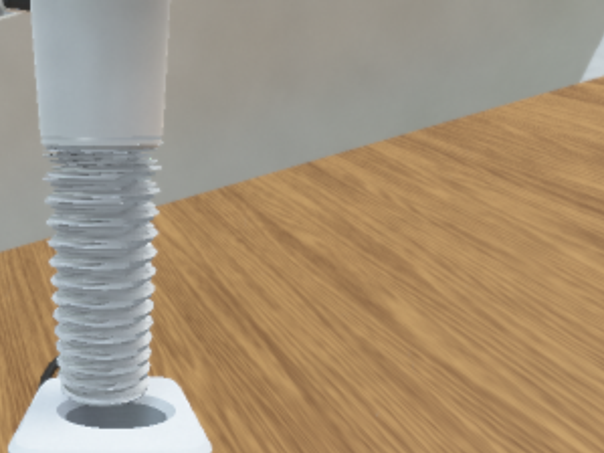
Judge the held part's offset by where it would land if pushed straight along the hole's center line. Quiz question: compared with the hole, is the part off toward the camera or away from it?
Away from it
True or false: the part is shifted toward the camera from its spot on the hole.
False
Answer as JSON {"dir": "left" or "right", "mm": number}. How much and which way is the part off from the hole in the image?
{"dir": "left", "mm": 2.5}
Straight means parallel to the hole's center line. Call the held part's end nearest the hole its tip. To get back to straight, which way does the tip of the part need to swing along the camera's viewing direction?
Toward the camera
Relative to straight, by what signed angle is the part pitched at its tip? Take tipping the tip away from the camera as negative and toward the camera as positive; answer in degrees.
-12°
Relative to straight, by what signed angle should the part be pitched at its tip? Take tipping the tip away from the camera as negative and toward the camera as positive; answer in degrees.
+12°
